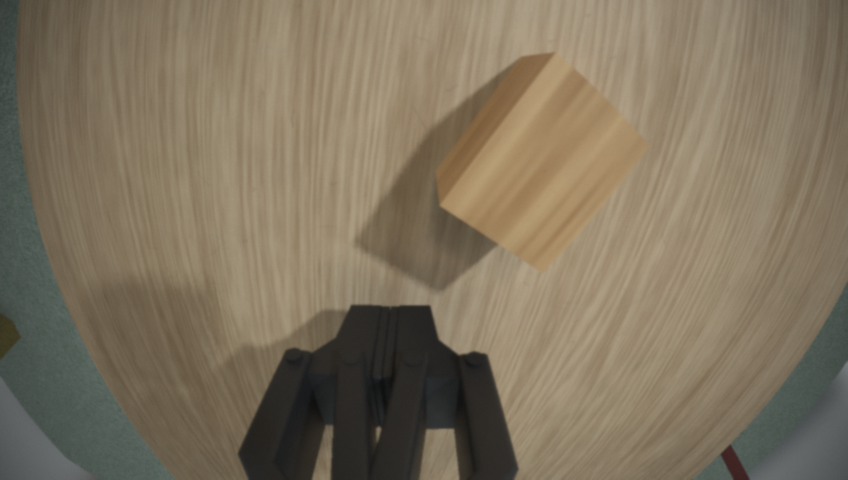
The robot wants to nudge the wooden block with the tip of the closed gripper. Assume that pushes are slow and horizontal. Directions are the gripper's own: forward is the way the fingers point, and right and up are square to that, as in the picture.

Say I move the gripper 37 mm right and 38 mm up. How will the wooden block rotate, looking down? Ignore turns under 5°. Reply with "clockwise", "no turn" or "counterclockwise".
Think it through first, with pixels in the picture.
The push goes from (392, 333) to (520, 227).
In the picture, it goes mostly right.
The center of mass is at (535, 157).
The push's line passes below the center of mass.
Pushing right, below the center of mass, turns it counterclockwise.
Answer: counterclockwise

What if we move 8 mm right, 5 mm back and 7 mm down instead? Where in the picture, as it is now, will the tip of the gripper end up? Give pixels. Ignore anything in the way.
(416, 358)

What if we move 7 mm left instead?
(370, 334)
